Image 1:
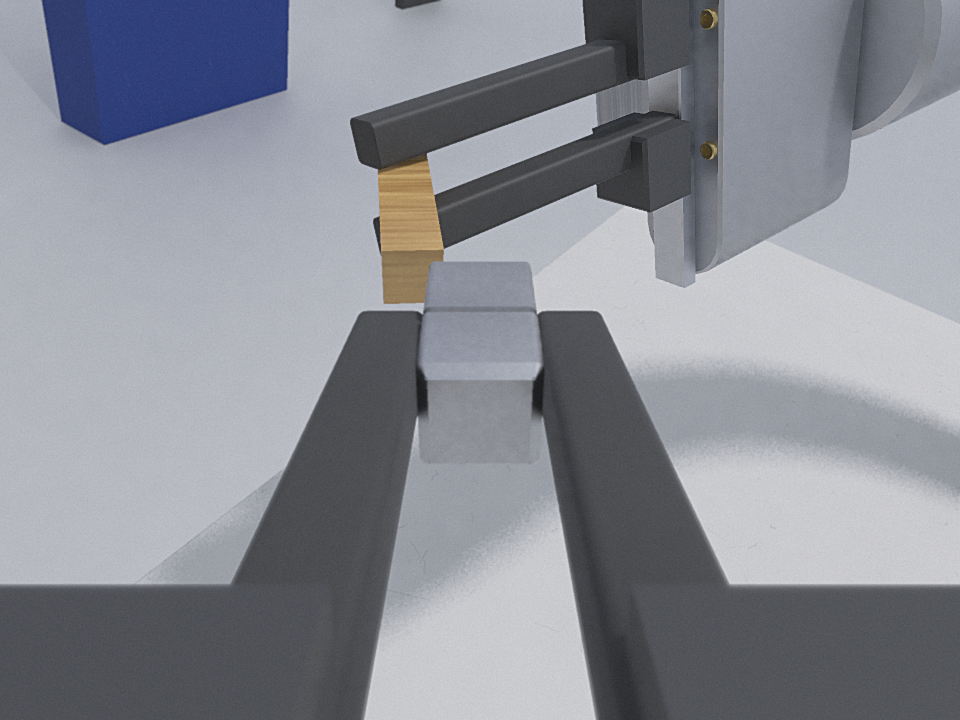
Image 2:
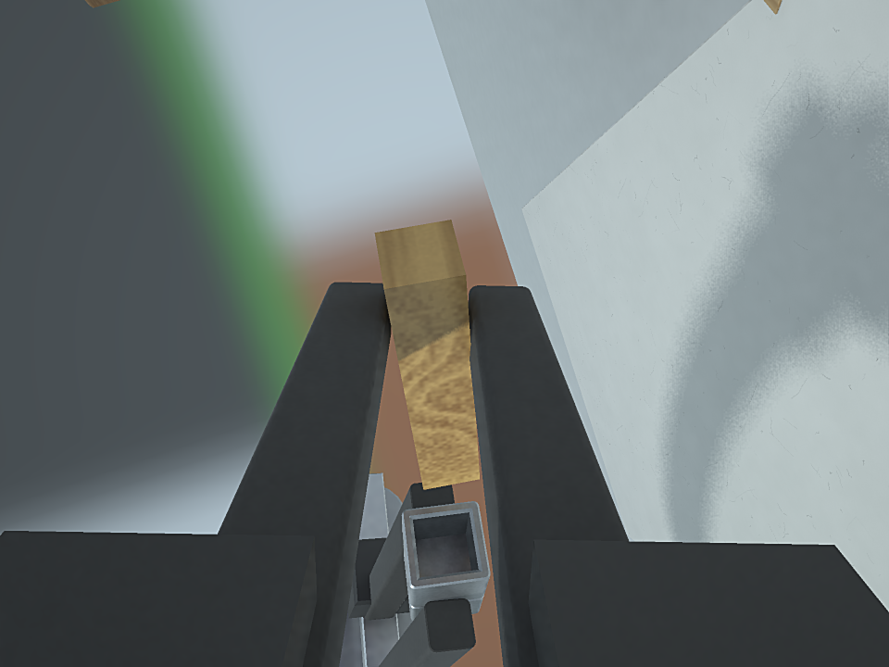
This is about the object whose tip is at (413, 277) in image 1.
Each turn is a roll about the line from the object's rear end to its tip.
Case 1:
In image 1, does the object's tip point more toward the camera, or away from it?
toward
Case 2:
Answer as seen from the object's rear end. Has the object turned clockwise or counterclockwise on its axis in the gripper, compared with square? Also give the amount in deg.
10° counterclockwise
